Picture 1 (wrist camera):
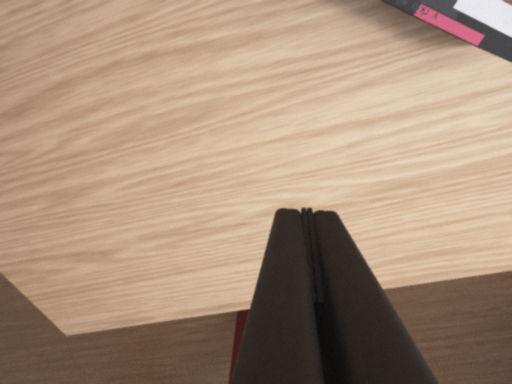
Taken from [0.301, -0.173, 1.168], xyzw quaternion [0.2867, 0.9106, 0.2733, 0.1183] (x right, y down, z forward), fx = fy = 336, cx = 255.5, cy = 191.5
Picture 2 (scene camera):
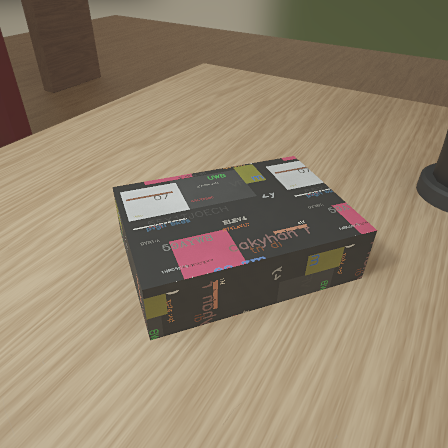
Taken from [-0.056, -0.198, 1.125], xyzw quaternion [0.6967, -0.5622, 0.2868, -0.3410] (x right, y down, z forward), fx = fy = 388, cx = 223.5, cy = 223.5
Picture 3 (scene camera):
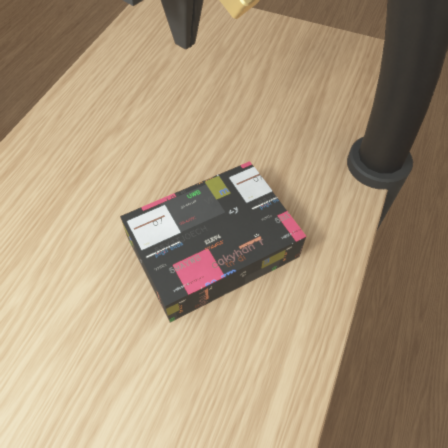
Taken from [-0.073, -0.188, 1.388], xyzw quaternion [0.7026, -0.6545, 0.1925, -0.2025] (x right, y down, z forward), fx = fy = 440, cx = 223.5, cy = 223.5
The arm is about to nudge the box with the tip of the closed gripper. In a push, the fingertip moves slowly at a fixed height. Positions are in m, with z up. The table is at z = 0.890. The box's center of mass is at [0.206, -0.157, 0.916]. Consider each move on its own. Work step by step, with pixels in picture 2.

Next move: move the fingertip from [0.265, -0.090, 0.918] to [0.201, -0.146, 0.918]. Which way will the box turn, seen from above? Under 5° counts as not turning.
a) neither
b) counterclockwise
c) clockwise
Center of mass: [234, 231]
Path: [180, 186] to [221, 231]
Looking along the push, its line passes 0.011 m right of the center of mass.
Pushing on the right turns it counterclockwise.
Answer: b

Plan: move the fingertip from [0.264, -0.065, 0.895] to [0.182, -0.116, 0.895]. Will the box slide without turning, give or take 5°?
Center of mass: [234, 231]
Path: [158, 202] to [183, 261]
Looking along the push, its line passes 0.047 m right of the center of mass.
Pushing on the right turns it counterclockwise.
Answer: No.

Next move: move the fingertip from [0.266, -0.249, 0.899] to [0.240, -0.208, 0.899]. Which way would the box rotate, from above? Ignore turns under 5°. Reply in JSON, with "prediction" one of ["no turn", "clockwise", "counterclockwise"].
Center of mass: [234, 231]
Path: [337, 221] to [294, 231]
Looking along the push, its line passes 0.001 m right of the center of mass.
That leaves almost no lever to turn it.
Answer: {"prediction": "no turn"}

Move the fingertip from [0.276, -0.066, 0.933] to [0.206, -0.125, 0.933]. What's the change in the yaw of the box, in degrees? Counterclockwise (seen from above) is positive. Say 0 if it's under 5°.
Center of mass: [234, 231]
Path: [160, 165] to [199, 211]
Looking along the push, its line passes 0.024 m right of the center of mass.
Pushing on the right turns it counterclockwise.
Answer: 18

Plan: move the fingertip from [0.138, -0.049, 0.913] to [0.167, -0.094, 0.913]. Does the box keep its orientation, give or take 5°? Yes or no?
Center of mass: [234, 231]
Path: [83, 268] to [151, 253]
The line of the push goes through the center of mass.
That leaves almost no lever to turn it.
Answer: Yes
